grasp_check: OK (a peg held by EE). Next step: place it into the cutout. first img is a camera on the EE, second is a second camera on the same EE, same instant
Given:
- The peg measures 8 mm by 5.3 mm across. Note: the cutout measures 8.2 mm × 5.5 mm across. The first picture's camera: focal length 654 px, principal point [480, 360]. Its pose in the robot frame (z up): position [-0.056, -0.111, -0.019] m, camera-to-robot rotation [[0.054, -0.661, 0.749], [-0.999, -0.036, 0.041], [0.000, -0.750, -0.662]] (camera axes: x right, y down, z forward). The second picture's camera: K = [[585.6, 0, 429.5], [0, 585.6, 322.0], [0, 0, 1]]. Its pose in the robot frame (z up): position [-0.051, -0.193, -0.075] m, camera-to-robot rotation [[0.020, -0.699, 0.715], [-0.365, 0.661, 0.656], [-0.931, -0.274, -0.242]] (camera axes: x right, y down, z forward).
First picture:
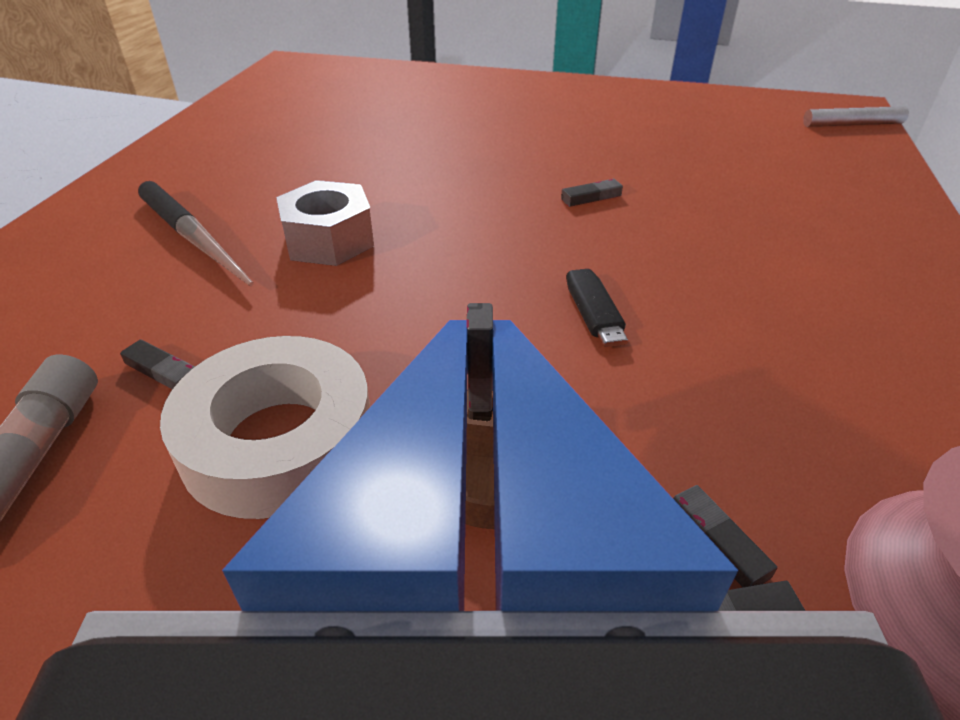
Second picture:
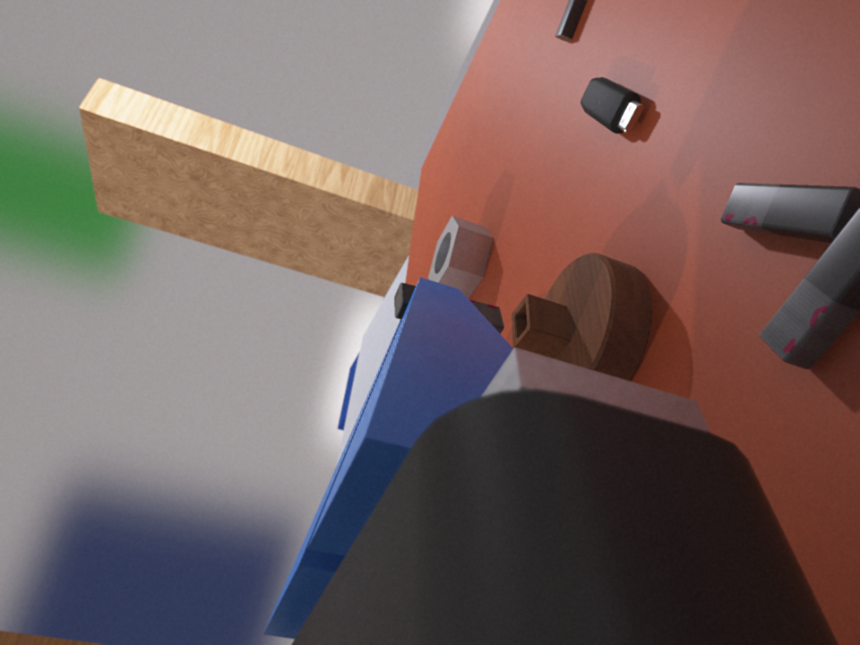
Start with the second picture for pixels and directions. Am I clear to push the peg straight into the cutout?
No. Tilt the peg's back end 3° toward the top of the picture and 3° away from the viewer, pivoting on its tip. Turn it 9° clockwise, as seen from its back end. Shift the peg 2.5 mm toward the top of the picture and 2.6 mm away from the viewer. Then slide it straight in.
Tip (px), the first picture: [480, 398]
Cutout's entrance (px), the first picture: [481, 407]
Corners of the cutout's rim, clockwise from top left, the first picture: [473, 394], [495, 396], [490, 420], [467, 418]
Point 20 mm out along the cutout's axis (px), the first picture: [482, 343]
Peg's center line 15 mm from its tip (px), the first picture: [480, 352]
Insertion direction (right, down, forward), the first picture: [0.00, 0.75, 0.66]
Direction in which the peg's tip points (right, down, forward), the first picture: [0.00, 0.69, 0.72]
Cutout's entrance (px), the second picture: [520, 320]
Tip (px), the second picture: [497, 324]
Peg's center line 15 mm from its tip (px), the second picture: [440, 310]
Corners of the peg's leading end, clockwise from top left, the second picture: [499, 305], [505, 327], [495, 342], [490, 320]
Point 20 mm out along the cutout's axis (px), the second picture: [446, 298]
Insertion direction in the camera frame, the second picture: [0.93, 0.27, 0.24]
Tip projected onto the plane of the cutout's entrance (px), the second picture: [521, 331]
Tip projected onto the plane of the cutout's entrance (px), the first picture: [480, 418]

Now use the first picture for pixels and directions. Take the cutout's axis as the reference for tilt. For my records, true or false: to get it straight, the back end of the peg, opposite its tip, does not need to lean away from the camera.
False

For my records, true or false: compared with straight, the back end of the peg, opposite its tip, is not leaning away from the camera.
True
